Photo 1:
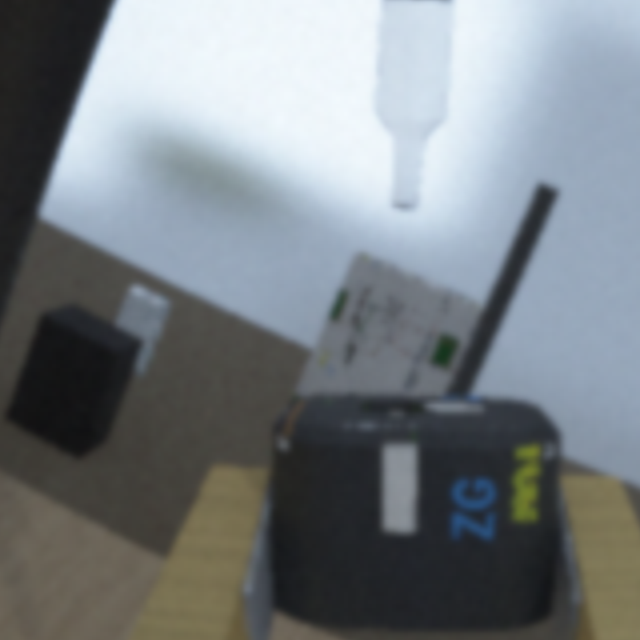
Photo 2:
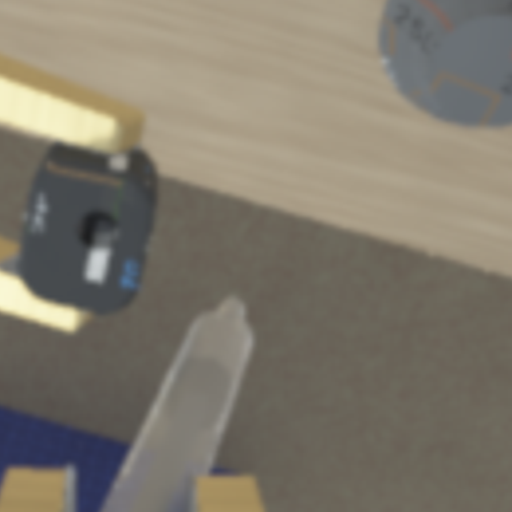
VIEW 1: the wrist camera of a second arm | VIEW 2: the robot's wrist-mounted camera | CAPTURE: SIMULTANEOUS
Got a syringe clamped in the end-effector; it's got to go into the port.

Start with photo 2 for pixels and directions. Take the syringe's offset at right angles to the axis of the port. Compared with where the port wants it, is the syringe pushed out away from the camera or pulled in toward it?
Pushed out

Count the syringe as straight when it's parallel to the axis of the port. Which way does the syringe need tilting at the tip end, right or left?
Left

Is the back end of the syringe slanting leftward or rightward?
It slants leftward.

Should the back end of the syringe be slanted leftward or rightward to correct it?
It should be slanted rightward.

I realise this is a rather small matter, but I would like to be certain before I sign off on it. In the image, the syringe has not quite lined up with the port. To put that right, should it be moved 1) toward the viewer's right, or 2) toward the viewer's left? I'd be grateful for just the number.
2
